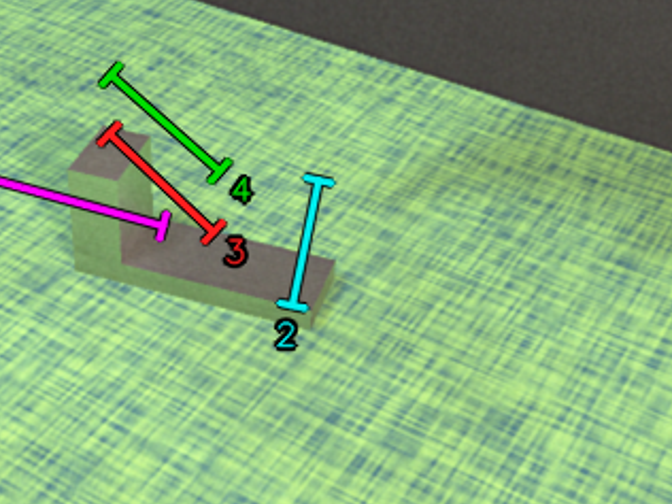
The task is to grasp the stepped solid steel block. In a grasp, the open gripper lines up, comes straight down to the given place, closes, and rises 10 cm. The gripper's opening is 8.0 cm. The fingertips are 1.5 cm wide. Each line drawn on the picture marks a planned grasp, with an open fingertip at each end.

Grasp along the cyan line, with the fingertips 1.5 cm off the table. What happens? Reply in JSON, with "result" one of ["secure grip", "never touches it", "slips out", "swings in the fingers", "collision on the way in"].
{"result": "never touches it"}
